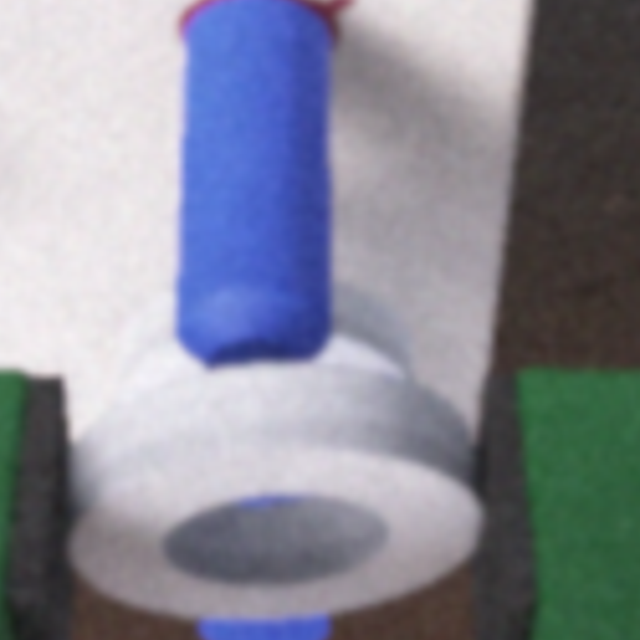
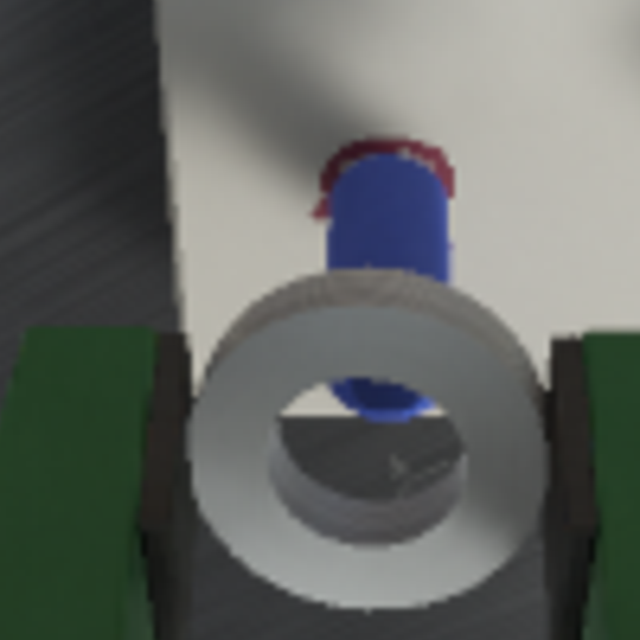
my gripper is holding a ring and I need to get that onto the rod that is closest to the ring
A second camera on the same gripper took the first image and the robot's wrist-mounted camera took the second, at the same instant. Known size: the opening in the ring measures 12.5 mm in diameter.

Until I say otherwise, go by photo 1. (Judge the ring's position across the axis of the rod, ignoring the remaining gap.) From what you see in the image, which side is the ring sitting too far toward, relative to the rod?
The right
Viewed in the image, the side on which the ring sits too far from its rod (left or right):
Right
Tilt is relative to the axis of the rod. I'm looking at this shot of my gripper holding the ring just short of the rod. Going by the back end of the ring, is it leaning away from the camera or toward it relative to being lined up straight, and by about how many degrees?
Away from the camera, 4.4°
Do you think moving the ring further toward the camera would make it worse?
No
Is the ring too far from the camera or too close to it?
Too far from the camera, by 1.0 mm.
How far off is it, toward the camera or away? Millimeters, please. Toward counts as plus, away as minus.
-1.0 mm
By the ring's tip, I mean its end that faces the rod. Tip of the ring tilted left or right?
Left
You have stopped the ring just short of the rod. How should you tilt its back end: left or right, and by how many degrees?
Left, 4.3°
